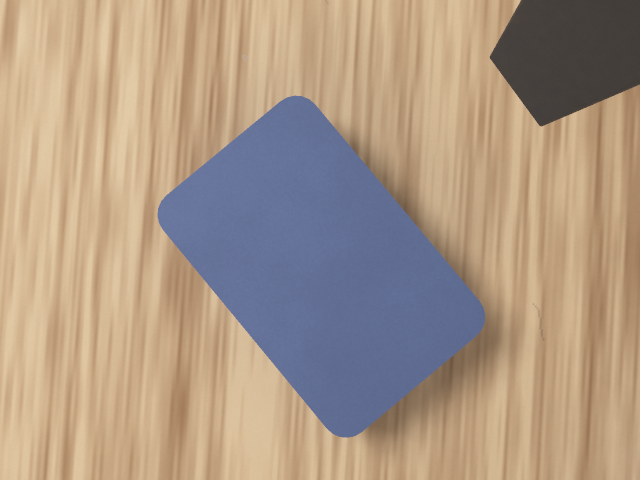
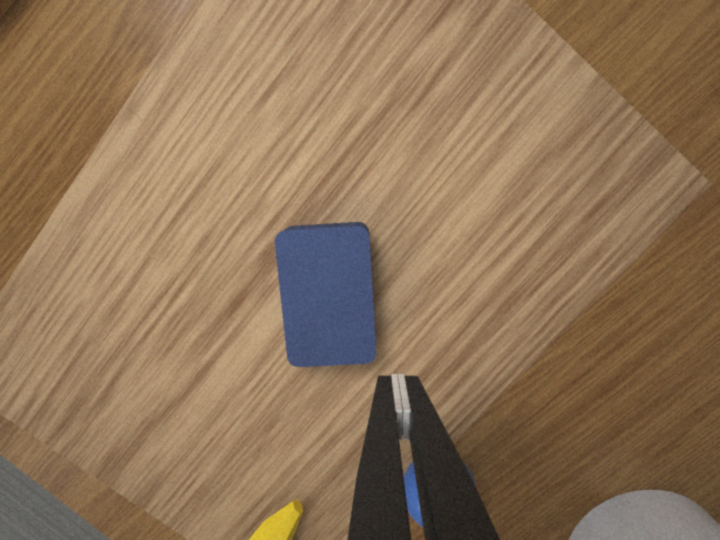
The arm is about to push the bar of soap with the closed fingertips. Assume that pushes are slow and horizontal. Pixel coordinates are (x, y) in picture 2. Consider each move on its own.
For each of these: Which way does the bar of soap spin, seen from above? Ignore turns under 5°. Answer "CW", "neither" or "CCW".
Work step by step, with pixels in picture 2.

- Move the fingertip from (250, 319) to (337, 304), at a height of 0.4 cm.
Center of mass: (328, 293)
Looking along the push, its line passes 1.0 cm right of the center of mass.
Pushing on the right turns it counterclockwise.
Answer: CCW

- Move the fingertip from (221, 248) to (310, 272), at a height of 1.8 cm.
Center of mass: (328, 293)
Looking along the push, its line passes 1.2 cm left of the center of mass.
Pushing on the left turns it clockwise.
Answer: CW

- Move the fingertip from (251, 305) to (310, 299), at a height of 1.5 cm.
Center of mass: (328, 293)
Looking along the push, its line passes 0.1 cm right of the center of mass.
That leaves almost no lever to turn it.
Answer: neither
